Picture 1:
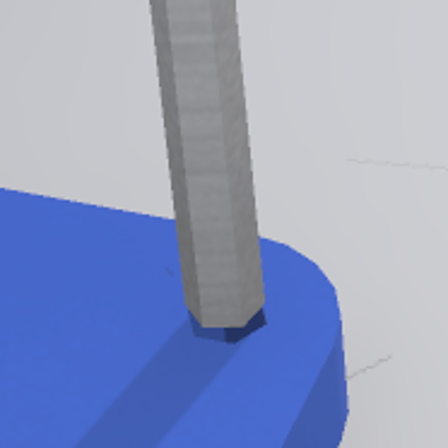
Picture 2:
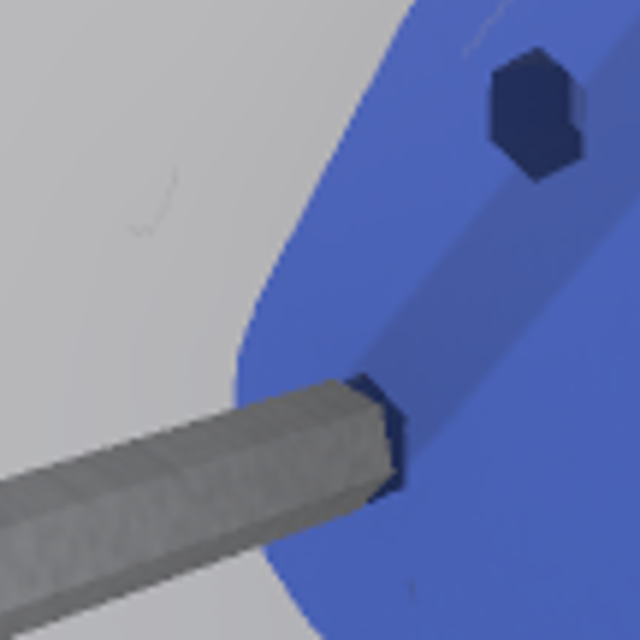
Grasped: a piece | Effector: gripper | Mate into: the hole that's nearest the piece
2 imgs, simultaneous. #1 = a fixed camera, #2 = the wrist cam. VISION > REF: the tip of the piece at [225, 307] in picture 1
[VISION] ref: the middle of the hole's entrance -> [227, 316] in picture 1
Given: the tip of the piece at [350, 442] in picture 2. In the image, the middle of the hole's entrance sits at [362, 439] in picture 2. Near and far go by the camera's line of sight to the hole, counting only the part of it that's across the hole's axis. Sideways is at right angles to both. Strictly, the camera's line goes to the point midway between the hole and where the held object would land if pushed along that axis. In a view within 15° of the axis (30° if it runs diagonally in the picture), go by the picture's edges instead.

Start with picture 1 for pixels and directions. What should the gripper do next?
Roll the piece 17° clockwise, as seen from its back end. Then guide it straight in.
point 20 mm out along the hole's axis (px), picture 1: [206, 128]
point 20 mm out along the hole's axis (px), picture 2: [111, 523]
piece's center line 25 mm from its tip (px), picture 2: [24, 551]
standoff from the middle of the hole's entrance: 1.1 mm
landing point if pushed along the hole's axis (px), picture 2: [362, 438]
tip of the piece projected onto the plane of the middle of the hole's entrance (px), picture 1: [226, 317]
